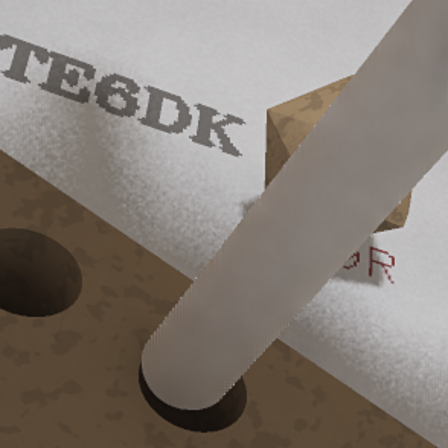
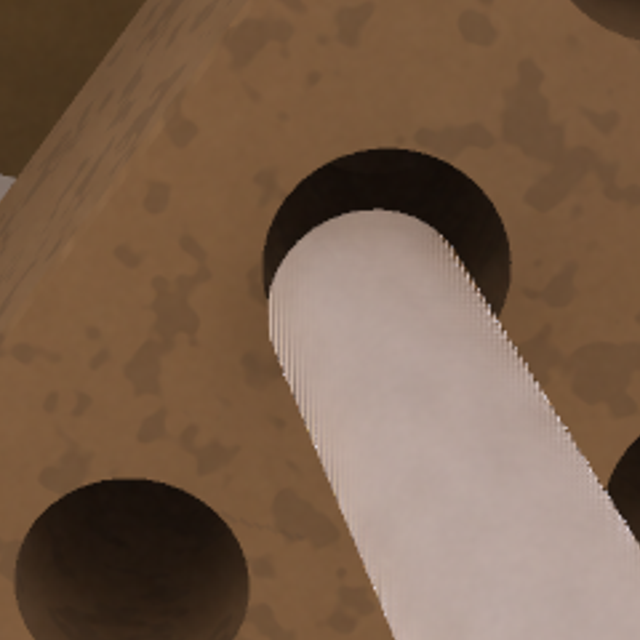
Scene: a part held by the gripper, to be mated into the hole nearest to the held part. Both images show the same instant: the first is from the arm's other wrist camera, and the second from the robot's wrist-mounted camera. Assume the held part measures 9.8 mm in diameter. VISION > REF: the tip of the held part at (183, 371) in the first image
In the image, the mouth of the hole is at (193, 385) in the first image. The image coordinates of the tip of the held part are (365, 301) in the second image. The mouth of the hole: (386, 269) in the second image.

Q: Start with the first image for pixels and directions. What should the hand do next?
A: Swing the part's tail end 5.3 degrees left and 7.8 degrees farther from the camera, pivoting on its tip. Move the part 1.7 mm right. Then slide it straight in.
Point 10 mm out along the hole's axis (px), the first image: (227, 329)
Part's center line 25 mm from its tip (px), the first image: (279, 256)
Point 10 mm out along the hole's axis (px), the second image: (390, 345)
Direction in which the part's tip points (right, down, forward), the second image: [-0.16, -0.46, 0.87]
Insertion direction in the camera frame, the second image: [0.00, -0.48, 0.88]
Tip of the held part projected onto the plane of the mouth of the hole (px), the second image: (365, 295)
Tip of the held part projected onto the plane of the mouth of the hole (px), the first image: (180, 376)
